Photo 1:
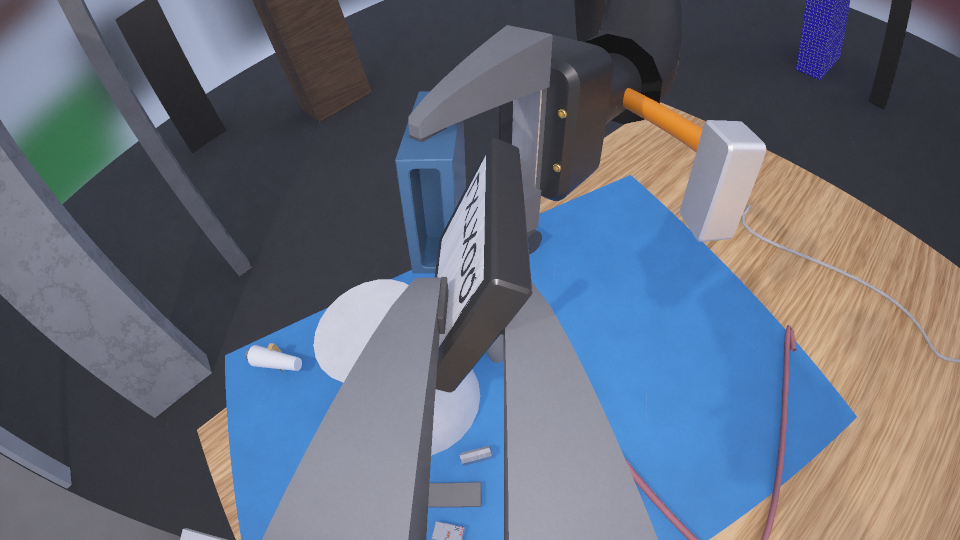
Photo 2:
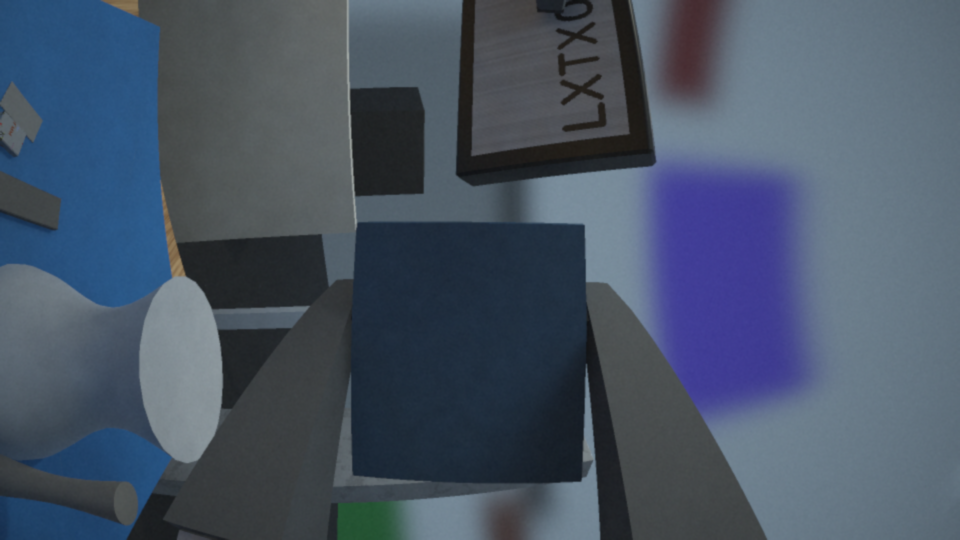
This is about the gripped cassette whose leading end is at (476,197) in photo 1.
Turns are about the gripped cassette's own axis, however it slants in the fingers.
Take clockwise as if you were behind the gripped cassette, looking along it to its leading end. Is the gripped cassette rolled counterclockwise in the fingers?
No
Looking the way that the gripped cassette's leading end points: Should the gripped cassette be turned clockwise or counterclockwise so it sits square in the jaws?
Counterclockwise
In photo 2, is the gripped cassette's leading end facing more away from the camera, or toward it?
Toward
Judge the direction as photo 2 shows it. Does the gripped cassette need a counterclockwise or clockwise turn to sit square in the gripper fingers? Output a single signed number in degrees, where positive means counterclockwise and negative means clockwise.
-25
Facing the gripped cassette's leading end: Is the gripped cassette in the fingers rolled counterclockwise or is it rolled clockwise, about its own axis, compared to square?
Counterclockwise
